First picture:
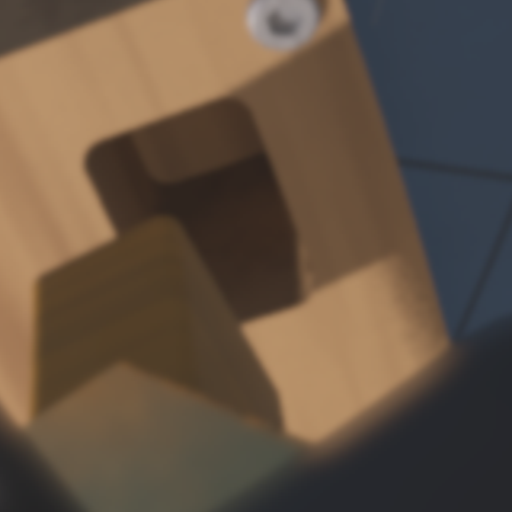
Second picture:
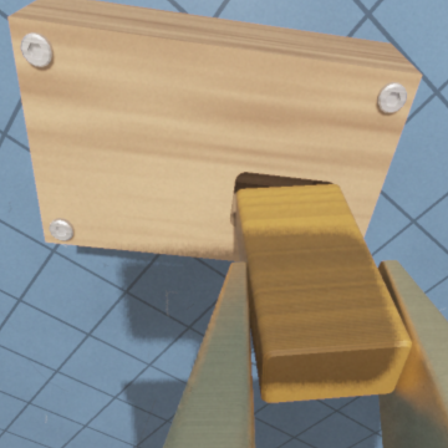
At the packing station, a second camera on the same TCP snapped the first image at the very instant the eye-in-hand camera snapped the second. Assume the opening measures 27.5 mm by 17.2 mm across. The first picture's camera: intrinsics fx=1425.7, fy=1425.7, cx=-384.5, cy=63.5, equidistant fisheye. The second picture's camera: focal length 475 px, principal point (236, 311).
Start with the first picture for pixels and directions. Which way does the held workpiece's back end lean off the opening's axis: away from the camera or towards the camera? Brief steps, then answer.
If it were straight, the held workpiece would be seen about 42° from end-on
It's seen about 36° from end-on
Its back end leans 42 - 36 = 6° towards the camera, so its tip points away from the camera
So: Towards

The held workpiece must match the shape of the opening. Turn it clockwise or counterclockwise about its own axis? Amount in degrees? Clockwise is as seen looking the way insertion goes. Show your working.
Across its tip, its midline runs from (97, 369) to (224, 309)
Matched to the opening, that would run from (93, 363) to (227, 317)
So it's rolled about 8° counterclockwise
So: 8° clockwise

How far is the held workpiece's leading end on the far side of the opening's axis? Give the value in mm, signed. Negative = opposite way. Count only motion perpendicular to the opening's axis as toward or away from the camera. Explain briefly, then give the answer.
The first picture: tip at (160, 340), opening at (204, 227)
The second picture: tip at (286, 211), opening at (281, 205)
Let g be the gap along the axis, d the offset away from the first picture's camera, and s the offset to the right in the first picture
s ≈ -5.2 mm
In the first picture it looks 9.8 mm out along the axis: 0.62 g + 0.79 d + 0.02 s = 9.8
In the second picture it looks 1.6 mm out along the axis: 0.5 g - 0.48 d + 0.73 s = 1.6
Solving: g = 13.0 mm, d = 2.3 mm
So: 2.3

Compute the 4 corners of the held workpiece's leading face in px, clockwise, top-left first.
(36, 279), (166, 214), (275, 397), (152, 452)

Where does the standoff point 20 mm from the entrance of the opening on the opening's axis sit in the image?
(219, 367)

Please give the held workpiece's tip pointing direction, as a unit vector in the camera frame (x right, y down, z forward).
[0.26, -0.43, 0.87]

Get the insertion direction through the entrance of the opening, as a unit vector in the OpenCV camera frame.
[0.25, -0.52, 0.82]

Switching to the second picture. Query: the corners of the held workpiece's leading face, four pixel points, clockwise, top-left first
(238, 190), (337, 185), (329, 231), (238, 236)

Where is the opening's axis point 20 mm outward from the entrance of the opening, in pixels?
(288, 246)

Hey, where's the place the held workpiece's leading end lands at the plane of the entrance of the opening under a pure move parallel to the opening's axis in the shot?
(282, 186)

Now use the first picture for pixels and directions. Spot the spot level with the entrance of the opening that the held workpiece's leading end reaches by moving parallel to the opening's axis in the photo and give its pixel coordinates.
(154, 252)

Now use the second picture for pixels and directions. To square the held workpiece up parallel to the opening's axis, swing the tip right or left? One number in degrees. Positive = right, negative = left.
4

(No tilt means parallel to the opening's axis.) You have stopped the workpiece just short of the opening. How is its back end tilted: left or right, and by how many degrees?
Right, 4°
